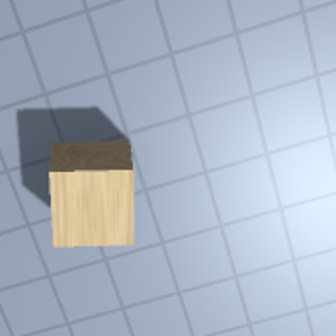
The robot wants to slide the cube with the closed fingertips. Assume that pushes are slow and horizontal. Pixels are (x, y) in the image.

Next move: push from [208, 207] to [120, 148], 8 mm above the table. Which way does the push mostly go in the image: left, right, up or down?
left

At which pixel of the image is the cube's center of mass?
[92, 192]

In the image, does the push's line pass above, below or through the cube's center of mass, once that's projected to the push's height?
Above it

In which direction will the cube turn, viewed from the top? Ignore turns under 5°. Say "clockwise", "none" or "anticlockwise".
anticlockwise
